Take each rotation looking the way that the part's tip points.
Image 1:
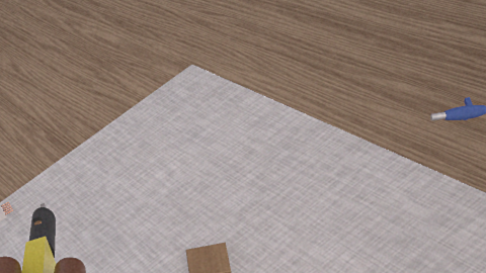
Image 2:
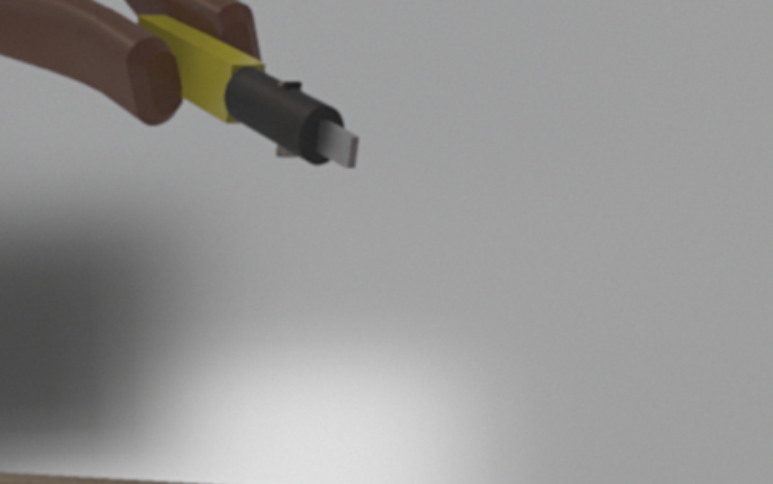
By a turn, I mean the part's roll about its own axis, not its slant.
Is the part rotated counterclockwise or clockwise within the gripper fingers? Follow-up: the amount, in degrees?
Counterclockwise, 20 deg

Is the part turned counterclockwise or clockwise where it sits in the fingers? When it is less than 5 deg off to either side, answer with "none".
Counterclockwise
